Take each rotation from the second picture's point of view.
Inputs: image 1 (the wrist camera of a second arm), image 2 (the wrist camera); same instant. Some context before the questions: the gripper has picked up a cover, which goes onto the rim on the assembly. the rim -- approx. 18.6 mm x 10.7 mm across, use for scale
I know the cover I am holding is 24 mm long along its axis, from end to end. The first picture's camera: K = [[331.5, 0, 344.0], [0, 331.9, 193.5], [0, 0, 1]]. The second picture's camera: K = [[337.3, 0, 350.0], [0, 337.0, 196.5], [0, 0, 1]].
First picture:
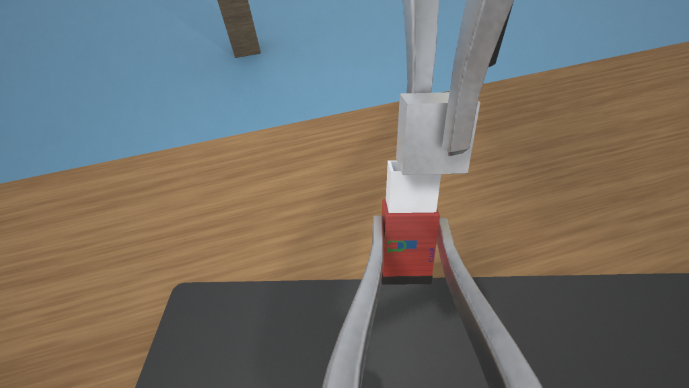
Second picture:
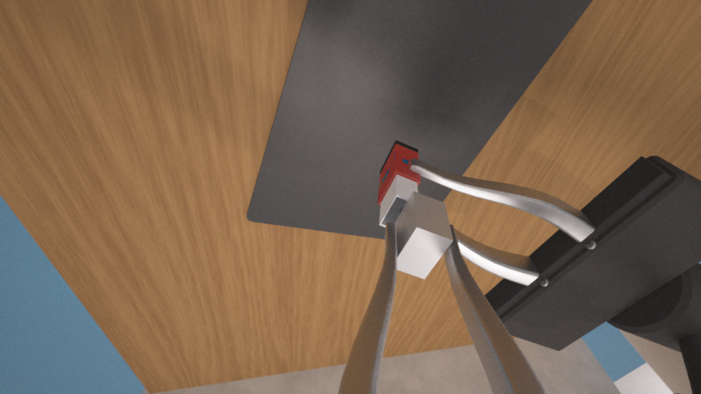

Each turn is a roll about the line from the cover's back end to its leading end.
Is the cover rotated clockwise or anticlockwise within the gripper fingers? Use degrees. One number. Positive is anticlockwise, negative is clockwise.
-22
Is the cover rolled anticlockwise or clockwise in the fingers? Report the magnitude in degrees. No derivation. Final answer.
clockwise, 22°
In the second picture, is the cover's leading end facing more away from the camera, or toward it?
away
